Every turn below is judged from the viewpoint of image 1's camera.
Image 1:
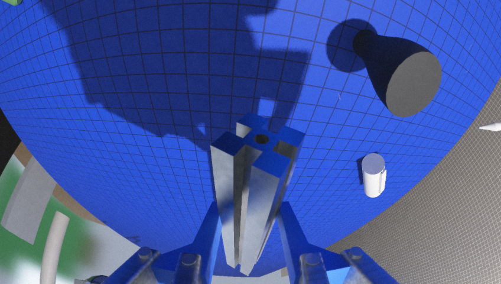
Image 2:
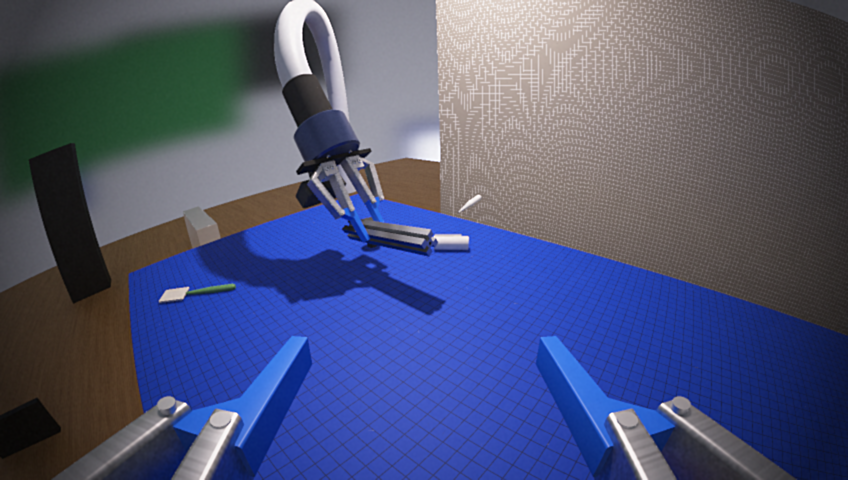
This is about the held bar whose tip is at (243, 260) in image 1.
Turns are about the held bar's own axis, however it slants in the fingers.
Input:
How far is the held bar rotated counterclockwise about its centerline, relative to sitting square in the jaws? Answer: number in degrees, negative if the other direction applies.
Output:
-30
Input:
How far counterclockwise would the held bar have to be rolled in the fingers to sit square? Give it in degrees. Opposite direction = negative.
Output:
+30
